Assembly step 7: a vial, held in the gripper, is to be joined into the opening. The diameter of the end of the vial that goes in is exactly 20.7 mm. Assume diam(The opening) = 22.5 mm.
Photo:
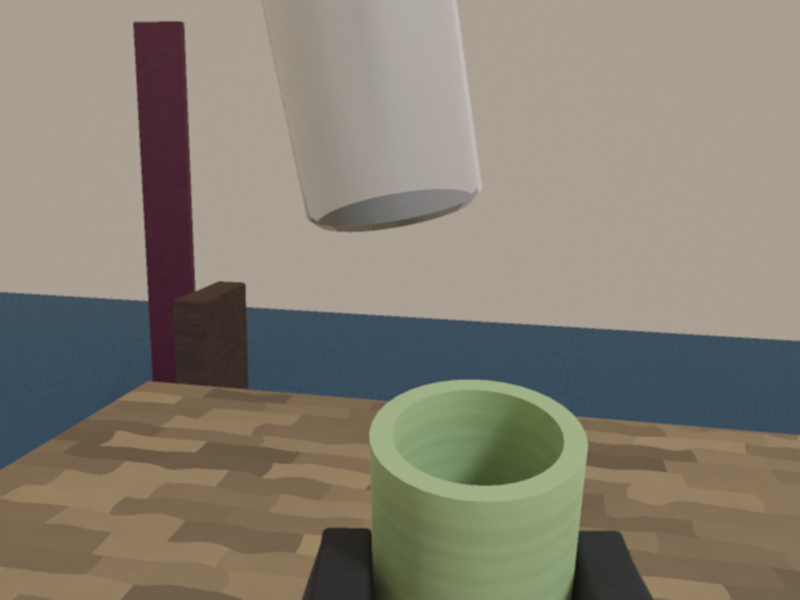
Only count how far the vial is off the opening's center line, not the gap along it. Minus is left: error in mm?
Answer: -10.7 mm
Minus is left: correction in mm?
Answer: 10.7 mm
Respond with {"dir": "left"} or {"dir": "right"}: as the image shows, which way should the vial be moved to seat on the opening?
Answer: {"dir": "right"}
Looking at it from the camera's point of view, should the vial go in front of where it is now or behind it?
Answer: front
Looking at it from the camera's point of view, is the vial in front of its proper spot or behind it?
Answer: behind
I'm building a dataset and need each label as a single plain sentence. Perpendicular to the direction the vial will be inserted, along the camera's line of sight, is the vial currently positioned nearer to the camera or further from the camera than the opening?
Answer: It is positioned further from the camera.
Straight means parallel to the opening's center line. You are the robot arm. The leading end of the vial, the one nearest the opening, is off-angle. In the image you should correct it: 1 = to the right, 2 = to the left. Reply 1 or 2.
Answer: 2
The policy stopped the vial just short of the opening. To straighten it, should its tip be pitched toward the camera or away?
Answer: Its tip should be pitched away from the camera.
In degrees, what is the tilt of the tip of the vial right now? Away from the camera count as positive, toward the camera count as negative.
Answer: -4°
